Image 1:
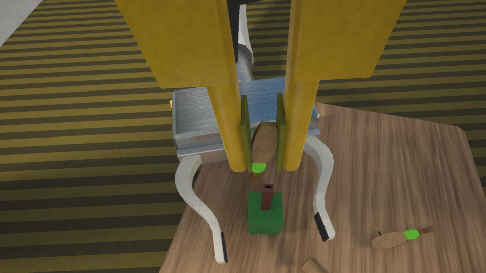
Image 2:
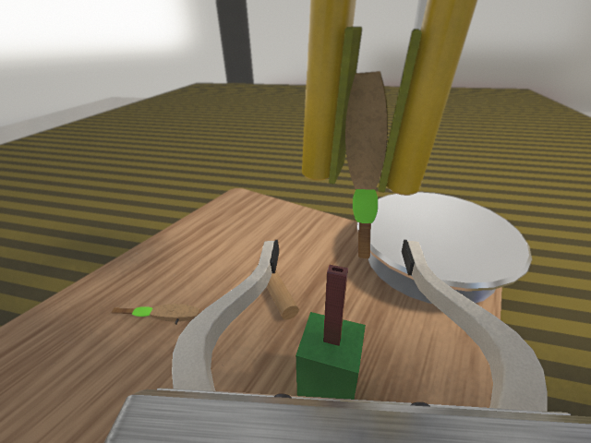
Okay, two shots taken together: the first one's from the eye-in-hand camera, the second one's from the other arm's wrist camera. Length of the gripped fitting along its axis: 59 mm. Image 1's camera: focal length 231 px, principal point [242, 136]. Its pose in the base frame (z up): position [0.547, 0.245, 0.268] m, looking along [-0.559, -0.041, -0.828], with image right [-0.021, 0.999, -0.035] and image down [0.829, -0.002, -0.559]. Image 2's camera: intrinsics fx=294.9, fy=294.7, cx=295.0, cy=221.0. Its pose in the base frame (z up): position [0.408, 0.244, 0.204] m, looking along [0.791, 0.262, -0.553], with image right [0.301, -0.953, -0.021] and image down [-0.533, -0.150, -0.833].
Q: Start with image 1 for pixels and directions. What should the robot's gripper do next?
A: Swing the gripped fitting's rear end 5° left, pivoting on its lower end. Shift the gripped fitting 8.9 mm right and 1.2 mm away from the camera. Then guide it straight in.
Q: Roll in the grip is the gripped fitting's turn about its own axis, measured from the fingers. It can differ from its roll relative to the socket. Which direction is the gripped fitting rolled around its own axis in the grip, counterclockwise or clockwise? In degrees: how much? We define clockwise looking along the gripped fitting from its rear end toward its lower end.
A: Unclear from this view: somewhere between 14° clockwise and 17° counterclockwise. I'd look again from closer, or from another side.
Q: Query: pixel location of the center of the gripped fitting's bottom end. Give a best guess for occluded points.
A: [254, 182]
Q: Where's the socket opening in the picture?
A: [268, 186]
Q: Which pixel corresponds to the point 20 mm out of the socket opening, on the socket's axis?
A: [270, 173]
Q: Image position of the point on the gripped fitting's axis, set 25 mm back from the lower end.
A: [259, 163]
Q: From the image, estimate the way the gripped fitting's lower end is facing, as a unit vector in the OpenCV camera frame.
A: [-0.05, 0.56, 0.83]
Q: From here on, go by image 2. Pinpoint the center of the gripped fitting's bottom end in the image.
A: [364, 257]
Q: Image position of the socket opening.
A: [337, 269]
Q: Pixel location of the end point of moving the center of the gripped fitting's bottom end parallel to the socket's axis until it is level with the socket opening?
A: [361, 273]
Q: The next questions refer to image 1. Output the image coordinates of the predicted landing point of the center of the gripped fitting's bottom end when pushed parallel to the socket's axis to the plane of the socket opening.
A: [254, 187]
